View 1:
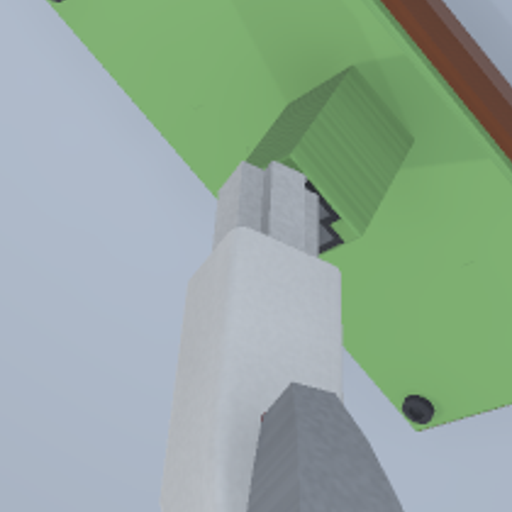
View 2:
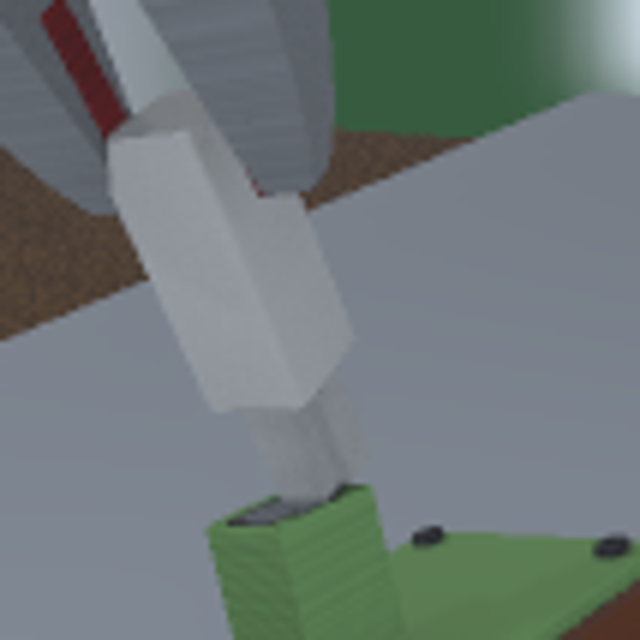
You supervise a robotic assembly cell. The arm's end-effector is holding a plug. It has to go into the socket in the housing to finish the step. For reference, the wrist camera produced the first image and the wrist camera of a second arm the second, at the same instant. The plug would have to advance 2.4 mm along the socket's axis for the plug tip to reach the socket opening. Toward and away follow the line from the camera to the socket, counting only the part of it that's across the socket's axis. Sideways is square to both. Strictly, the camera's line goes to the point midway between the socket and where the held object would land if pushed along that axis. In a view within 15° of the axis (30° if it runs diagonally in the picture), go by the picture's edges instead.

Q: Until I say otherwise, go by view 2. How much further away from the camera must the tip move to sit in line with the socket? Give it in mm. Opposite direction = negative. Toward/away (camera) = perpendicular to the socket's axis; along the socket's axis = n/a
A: -1.5
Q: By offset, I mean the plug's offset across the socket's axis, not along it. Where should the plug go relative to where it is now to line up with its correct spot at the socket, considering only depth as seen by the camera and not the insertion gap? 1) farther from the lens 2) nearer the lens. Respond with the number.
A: 2
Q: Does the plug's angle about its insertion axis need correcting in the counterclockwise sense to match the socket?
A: No.
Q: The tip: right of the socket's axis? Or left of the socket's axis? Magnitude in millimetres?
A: right, 5.4 mm
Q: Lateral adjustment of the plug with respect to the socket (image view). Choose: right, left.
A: Left
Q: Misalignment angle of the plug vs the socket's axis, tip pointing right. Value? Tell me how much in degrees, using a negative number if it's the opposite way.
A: 8
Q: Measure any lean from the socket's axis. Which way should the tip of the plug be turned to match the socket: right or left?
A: Left
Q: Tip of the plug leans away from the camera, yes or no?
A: Yes
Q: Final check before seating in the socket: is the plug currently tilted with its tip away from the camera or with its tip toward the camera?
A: It is tilted with its tip 20° away from the camera.
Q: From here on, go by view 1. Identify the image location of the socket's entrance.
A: (289, 215)
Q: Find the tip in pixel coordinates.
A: (268, 191)
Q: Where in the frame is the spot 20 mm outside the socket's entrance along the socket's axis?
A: (228, 309)
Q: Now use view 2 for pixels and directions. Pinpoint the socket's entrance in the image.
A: (288, 504)
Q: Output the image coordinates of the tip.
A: (326, 471)
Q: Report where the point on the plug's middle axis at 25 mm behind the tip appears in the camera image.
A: (256, 307)
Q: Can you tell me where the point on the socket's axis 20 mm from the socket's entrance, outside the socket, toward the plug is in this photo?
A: (251, 349)
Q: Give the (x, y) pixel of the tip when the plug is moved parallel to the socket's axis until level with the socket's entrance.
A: (330, 489)
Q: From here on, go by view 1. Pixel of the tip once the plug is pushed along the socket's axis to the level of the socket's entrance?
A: (275, 181)
